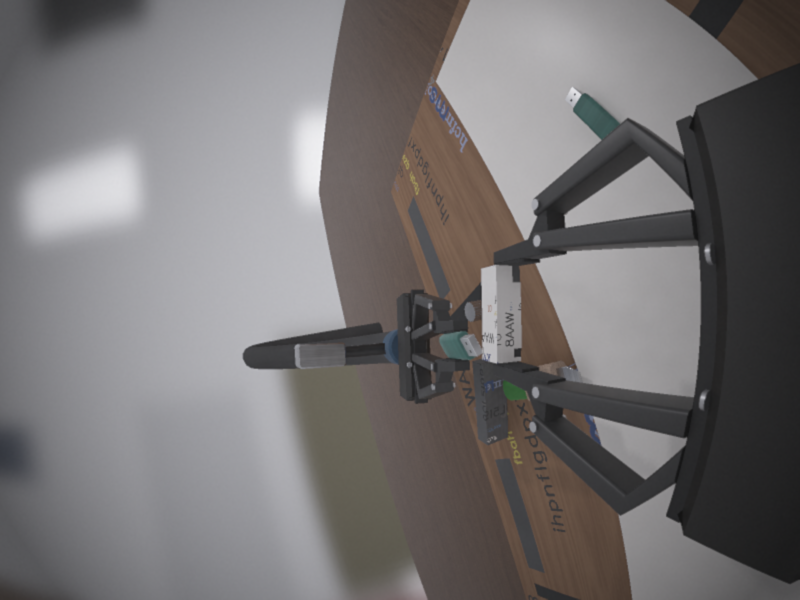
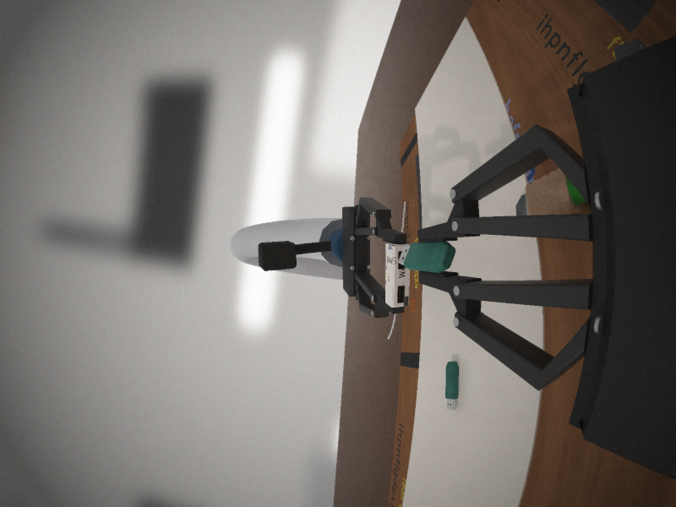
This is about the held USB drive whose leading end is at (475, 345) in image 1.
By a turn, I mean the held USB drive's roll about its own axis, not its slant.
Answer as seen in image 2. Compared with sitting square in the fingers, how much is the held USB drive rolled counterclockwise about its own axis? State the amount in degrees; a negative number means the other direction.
-27.1

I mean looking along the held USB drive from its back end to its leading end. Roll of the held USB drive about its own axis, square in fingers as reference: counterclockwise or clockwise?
clockwise

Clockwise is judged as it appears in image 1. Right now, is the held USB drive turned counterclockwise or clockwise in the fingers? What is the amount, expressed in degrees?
27.1 degrees counterclockwise
